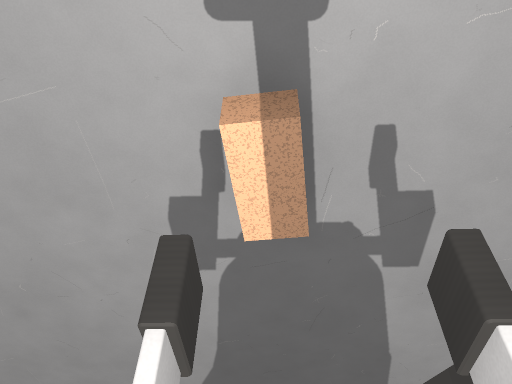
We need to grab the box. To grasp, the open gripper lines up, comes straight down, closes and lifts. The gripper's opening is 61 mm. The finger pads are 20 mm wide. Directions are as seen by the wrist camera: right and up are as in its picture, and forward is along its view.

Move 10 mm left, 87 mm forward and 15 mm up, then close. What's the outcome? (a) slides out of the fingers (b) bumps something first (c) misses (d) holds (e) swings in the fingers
c
